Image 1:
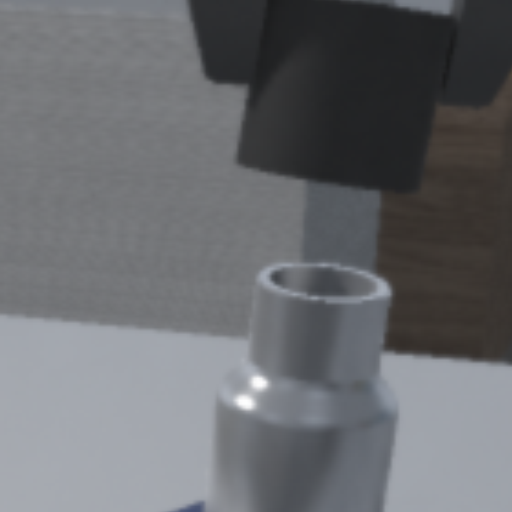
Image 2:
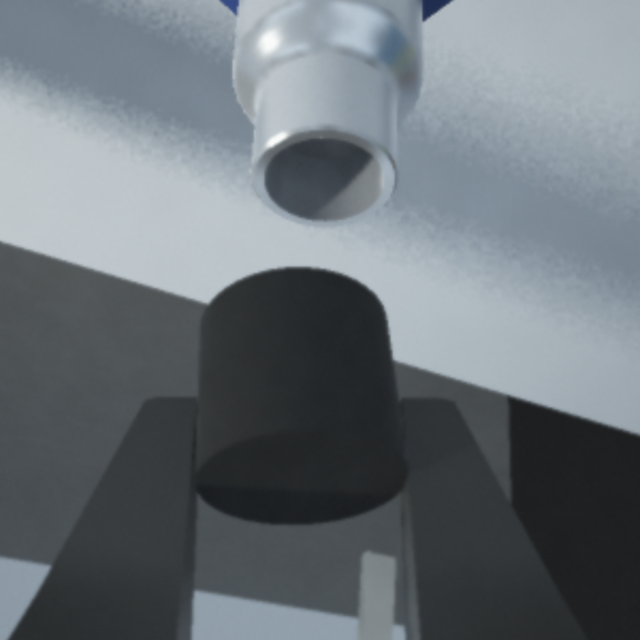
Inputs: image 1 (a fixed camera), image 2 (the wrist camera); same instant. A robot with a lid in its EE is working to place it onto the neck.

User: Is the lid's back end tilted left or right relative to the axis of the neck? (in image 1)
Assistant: right
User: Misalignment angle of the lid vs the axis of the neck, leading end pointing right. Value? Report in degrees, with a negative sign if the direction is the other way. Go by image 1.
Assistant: -3.2
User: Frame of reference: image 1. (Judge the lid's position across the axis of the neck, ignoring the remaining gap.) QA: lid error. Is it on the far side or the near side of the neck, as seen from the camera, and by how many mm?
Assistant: Near side, 11 mm
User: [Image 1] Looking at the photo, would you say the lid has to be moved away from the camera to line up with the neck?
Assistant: Yes
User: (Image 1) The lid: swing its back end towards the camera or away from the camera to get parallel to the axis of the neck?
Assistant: towards
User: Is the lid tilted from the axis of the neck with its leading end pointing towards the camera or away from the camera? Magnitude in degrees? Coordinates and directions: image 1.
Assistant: towards, 10.4°
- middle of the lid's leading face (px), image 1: (326, 178)
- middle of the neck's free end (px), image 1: (323, 281)
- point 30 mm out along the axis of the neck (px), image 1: (350, 83)
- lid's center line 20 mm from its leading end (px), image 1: (353, 36)
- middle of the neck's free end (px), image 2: (323, 183)
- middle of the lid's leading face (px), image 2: (293, 331)
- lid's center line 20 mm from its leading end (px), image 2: (300, 451)
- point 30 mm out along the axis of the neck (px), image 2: (317, 374)
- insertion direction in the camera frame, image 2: [0.04, -0.93, 0.35]
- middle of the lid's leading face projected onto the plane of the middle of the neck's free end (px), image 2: (299, 226)
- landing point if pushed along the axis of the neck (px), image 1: (310, 300)
